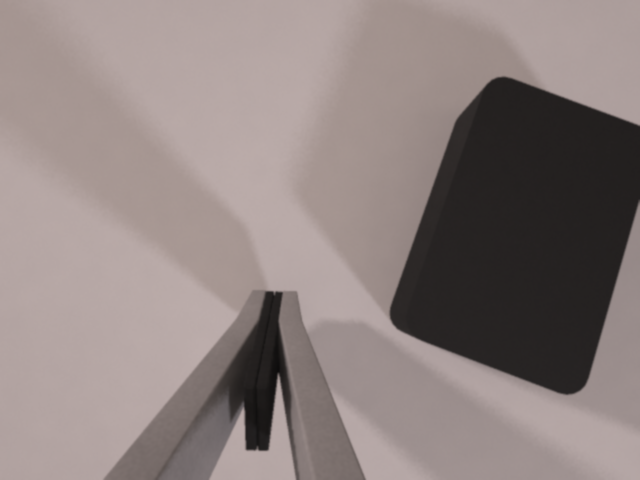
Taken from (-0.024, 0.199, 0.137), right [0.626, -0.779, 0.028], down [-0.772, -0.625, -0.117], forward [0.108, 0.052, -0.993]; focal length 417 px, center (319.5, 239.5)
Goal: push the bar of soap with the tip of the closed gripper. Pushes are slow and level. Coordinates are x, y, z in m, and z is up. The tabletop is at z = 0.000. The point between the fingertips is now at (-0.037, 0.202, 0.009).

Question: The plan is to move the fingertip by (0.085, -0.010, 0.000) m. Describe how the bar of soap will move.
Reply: It slides, and turns clockwise by about 10° (seen from above).

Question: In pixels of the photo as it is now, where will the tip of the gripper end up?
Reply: (465, 128)

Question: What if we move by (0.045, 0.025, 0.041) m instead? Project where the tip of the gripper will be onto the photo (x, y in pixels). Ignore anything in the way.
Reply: (299, 94)

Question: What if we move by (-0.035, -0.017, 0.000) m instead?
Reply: (243, 448)
